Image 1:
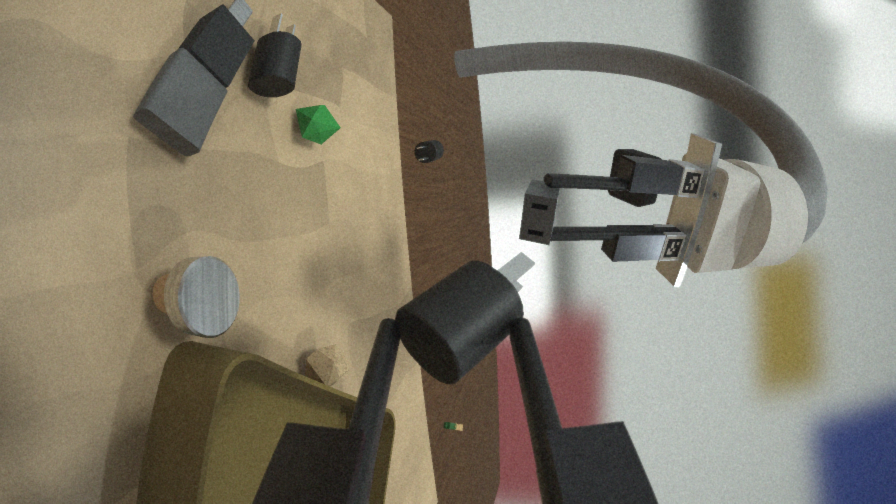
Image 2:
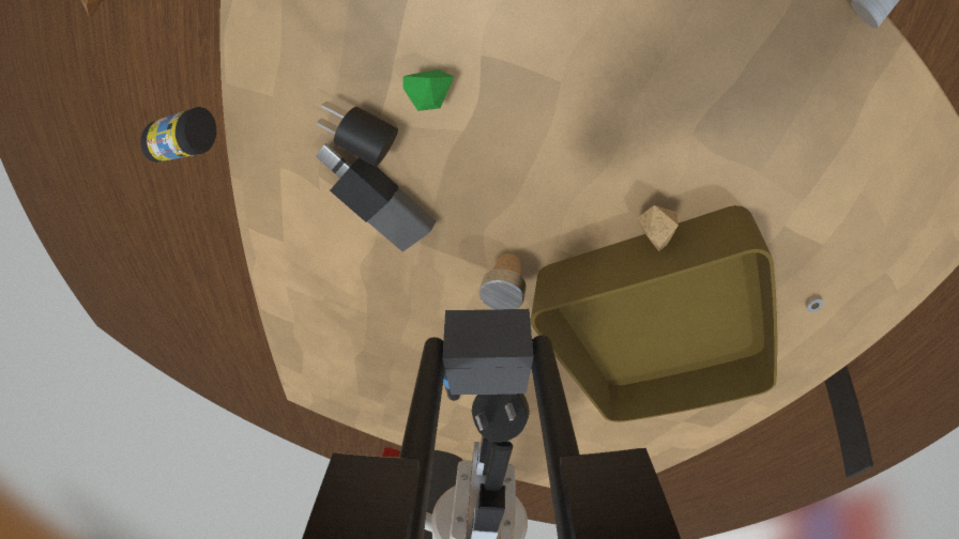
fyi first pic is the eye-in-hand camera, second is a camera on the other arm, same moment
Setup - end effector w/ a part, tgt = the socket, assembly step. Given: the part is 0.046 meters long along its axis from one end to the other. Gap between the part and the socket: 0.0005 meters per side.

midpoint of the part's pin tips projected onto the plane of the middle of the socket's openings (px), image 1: [537, 224]
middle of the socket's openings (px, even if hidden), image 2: [488, 372]
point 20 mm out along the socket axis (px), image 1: [531, 238]
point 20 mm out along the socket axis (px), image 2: [488, 396]
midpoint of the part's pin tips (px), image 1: [522, 270]
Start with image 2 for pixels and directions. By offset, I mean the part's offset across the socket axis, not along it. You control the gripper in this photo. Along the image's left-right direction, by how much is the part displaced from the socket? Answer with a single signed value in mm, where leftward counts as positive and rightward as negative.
-2.0 mm
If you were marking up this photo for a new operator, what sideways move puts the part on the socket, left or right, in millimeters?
Left, 2.0 mm
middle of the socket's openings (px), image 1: [537, 219]
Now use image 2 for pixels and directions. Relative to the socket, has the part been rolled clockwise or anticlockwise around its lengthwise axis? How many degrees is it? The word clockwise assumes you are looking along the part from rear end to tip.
clockwise, 17°
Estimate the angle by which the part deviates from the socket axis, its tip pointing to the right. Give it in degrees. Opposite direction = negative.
-8
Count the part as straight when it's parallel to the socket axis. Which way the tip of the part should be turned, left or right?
It should be turned to the right.
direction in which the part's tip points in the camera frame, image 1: [0.69, -0.44, 0.57]
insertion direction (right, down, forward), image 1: [0.33, -0.44, 0.84]
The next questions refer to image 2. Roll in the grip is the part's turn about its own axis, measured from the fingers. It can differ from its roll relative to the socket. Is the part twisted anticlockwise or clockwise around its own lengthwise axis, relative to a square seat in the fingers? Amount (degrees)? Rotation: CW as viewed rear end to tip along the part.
clockwise, 15°
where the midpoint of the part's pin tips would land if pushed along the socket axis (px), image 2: [494, 373]
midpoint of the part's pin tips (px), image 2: [493, 418]
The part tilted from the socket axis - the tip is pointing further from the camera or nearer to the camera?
nearer
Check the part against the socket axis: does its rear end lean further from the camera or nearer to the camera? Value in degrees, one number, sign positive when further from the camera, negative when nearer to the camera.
25
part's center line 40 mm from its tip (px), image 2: [504, 409]
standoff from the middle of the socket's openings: 42.7 mm
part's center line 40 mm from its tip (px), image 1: [440, 335]
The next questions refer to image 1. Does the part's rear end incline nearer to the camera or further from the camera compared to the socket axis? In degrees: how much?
further, 12°
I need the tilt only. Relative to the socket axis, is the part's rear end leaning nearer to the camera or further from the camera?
further
